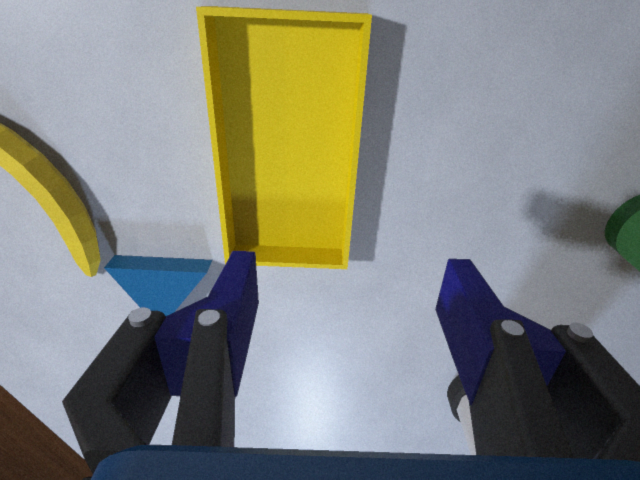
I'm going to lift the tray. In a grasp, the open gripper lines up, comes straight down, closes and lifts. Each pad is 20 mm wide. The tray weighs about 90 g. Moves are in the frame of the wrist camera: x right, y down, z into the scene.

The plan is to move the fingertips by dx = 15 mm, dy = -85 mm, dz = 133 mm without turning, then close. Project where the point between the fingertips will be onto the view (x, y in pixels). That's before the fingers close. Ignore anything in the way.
(356, 129)

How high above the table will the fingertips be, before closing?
22 mm

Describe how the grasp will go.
It's held firmly, and lifts cleanly.

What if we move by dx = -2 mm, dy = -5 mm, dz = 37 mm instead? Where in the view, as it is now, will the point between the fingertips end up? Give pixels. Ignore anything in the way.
(336, 260)

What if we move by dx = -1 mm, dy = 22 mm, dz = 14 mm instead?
(343, 341)
